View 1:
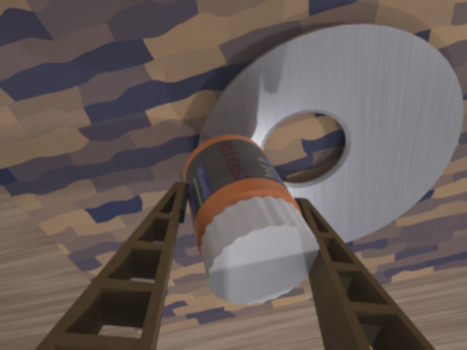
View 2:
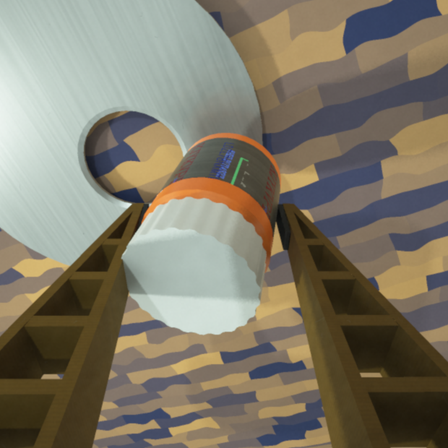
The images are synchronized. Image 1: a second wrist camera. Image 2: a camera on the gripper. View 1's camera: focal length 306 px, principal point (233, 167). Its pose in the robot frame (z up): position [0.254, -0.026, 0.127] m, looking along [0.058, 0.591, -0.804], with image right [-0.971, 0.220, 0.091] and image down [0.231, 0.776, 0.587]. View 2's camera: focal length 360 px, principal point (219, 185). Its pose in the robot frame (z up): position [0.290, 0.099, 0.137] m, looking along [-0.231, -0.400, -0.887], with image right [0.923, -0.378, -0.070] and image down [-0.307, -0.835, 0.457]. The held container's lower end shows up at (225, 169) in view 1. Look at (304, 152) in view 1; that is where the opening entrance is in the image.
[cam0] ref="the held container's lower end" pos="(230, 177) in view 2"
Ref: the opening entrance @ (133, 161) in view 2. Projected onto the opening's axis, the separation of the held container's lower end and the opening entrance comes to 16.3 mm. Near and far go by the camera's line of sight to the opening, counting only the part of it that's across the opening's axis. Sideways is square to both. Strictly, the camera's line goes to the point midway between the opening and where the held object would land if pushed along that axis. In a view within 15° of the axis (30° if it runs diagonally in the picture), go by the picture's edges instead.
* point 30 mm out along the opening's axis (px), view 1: (325, 193)
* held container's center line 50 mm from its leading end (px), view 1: (263, 264)
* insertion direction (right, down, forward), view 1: [-0.09, -0.59, 0.80]
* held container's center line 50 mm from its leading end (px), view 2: (190, 281)
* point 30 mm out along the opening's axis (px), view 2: (106, 198)
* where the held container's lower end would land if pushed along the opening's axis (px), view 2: (232, 159)
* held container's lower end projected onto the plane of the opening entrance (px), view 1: (222, 148)
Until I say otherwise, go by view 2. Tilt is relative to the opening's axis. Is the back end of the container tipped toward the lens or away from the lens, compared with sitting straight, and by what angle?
Away from the lens, 7°
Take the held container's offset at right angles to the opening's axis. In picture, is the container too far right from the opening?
Yes
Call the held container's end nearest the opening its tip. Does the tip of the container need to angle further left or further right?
Further left
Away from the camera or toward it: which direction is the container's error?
Toward the camera.
